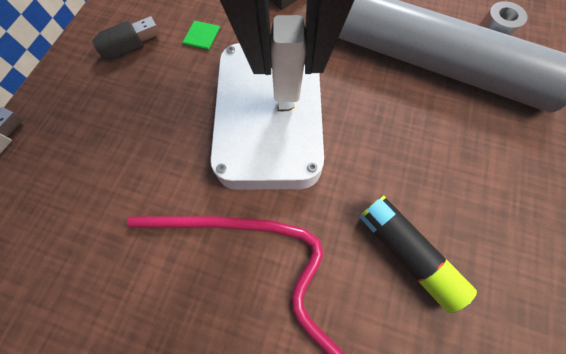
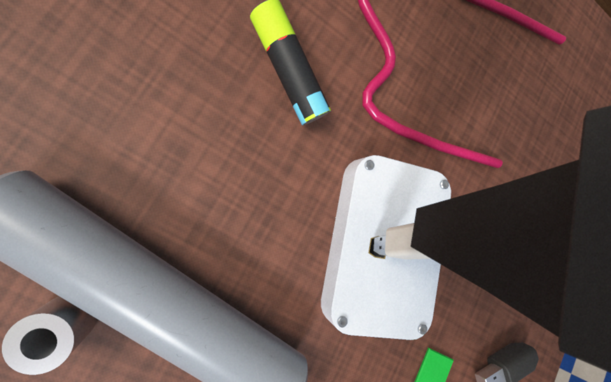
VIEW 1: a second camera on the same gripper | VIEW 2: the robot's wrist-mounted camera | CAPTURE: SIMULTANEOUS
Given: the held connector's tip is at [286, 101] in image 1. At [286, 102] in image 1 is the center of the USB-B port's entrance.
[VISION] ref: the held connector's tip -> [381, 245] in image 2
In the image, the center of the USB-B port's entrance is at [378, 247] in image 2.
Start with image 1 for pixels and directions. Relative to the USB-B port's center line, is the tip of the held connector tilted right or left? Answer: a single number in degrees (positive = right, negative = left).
-1
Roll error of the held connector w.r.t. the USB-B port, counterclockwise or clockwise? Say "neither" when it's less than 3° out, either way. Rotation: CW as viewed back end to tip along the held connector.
neither
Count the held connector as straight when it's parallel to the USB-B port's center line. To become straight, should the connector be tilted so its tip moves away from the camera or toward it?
It should be tilted so its tip moves toward the camera.
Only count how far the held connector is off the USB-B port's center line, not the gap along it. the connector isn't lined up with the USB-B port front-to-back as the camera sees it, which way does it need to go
back, away from the camera
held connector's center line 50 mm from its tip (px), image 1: [288, 34]
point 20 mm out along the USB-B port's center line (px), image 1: [285, 74]
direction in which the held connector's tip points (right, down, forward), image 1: [0.00, 0.16, 0.99]
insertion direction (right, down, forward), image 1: [0.02, 0.35, 0.94]
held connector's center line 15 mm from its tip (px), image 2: [401, 243]
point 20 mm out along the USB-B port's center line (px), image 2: [405, 254]
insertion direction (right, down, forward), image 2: [-0.30, 0.03, 0.95]
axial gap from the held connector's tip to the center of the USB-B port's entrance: 2.3 mm
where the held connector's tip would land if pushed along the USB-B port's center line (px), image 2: [378, 244]
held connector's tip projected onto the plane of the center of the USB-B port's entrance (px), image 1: [286, 104]
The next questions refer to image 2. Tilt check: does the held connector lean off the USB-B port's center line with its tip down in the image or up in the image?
down
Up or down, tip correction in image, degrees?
Up 11°
